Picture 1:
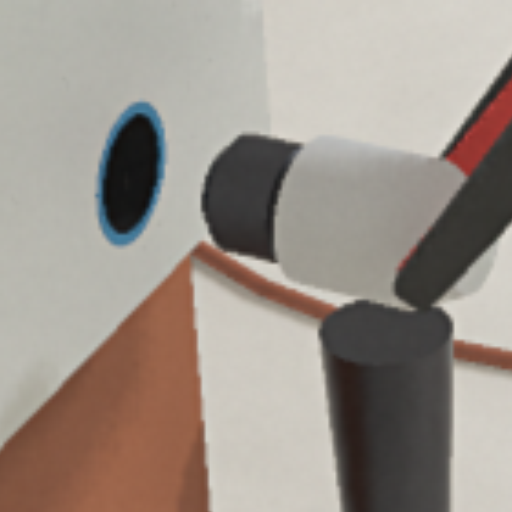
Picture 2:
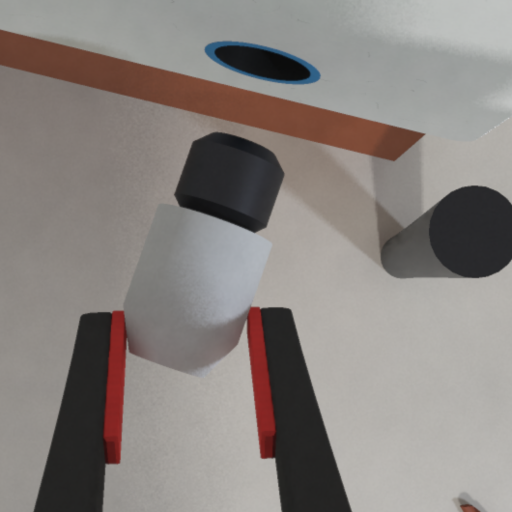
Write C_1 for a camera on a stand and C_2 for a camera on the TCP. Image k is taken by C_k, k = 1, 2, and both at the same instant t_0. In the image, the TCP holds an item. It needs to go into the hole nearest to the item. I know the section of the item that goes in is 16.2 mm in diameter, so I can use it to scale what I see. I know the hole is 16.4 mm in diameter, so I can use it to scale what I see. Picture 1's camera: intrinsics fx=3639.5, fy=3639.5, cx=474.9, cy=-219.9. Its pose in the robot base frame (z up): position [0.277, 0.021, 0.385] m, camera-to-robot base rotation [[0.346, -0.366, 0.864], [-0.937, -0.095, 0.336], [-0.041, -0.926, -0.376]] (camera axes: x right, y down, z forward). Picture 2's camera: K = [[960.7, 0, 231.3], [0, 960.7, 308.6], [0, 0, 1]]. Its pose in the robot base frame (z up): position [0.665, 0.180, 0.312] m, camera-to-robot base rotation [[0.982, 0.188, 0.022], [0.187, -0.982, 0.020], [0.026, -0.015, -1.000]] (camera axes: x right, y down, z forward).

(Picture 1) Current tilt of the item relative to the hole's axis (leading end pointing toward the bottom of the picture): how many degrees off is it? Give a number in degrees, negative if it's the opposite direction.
-3
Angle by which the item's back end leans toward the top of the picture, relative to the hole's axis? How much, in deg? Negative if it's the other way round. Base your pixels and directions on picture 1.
-3
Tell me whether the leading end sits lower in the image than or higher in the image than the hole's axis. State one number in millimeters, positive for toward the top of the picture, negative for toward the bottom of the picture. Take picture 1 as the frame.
0
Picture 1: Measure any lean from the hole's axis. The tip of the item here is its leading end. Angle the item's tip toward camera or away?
toward
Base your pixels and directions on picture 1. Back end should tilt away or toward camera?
away
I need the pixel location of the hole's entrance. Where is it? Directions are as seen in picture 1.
[131, 173]
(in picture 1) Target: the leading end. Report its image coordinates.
[224, 188]
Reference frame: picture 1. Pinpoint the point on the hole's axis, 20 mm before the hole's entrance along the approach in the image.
[264, 196]
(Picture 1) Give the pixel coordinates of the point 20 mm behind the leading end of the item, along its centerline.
[353, 218]
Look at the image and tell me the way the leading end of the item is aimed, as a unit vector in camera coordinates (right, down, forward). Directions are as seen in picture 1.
[-0.88, -0.14, 0.46]
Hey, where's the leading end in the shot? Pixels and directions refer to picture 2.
[243, 145]
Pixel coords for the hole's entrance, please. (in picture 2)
[262, 63]
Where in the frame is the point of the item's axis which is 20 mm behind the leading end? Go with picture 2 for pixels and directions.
[203, 259]
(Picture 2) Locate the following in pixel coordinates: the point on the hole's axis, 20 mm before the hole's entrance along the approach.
[234, 180]
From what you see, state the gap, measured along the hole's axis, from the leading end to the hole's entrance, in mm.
14
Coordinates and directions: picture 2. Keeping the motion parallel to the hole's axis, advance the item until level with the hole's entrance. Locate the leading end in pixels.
[262, 63]
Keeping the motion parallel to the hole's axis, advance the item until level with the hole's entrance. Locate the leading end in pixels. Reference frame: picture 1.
[131, 173]
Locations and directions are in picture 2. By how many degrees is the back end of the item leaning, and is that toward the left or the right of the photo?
6°, toward the left.
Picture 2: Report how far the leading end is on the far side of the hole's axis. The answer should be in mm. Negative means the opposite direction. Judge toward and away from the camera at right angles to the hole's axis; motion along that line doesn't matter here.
0
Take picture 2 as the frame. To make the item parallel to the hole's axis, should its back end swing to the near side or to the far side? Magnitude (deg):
0°
